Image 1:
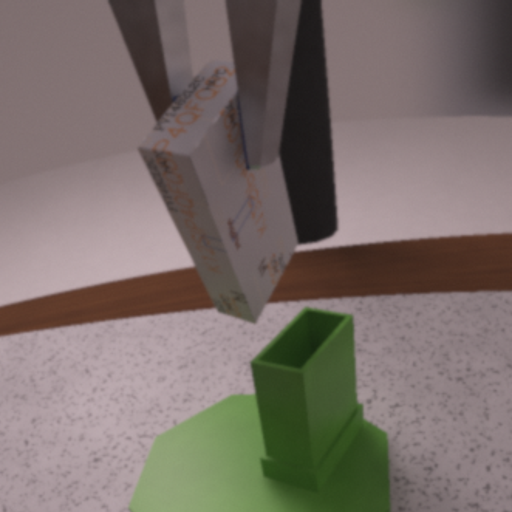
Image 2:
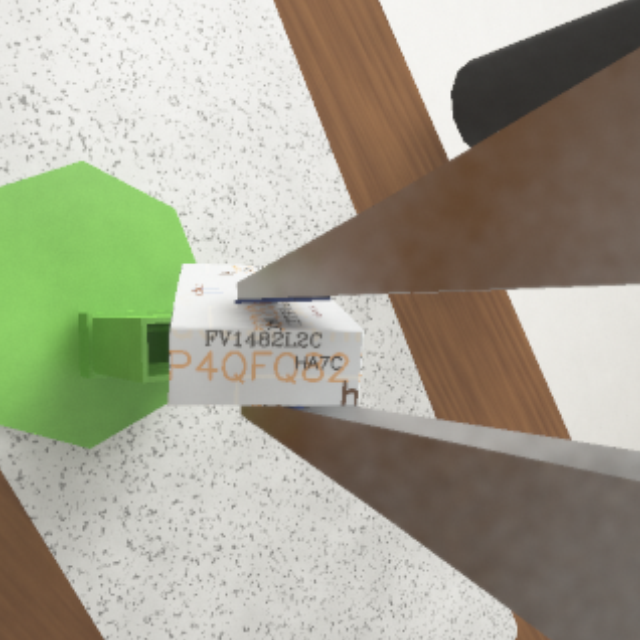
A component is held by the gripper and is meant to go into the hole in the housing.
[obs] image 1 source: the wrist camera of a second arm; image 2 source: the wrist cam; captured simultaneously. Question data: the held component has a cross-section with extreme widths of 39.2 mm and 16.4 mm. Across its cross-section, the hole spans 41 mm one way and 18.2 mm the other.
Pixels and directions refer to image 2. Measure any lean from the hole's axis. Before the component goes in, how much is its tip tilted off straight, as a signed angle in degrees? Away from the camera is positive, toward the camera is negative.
+29°
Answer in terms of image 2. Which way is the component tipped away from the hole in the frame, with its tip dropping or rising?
rising
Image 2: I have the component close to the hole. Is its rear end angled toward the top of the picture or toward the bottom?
Bottom
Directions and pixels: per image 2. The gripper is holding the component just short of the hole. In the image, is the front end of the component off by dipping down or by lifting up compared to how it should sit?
up
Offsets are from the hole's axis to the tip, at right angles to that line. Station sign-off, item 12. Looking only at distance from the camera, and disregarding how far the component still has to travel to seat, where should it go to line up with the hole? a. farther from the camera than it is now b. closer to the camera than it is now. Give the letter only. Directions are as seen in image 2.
b
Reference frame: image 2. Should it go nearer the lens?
Yes
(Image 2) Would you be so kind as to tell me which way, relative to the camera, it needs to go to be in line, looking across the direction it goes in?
Toward the camera
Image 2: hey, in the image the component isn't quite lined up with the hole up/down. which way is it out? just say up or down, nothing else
up
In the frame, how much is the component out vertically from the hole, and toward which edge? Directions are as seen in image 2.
20.3 mm, toward the top edge
